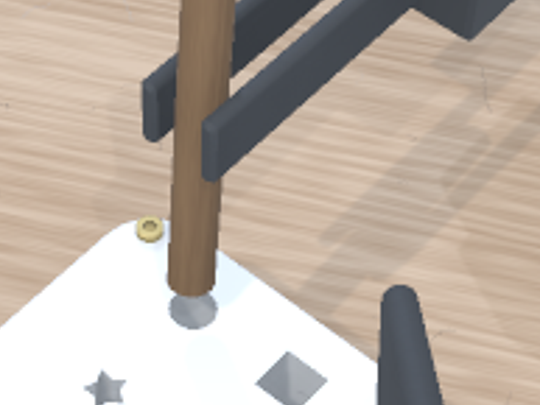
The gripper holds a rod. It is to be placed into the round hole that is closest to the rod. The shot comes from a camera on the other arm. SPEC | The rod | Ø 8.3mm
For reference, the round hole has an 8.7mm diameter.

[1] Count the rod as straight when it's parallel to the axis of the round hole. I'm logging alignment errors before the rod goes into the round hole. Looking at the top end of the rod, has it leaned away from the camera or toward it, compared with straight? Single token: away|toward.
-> away
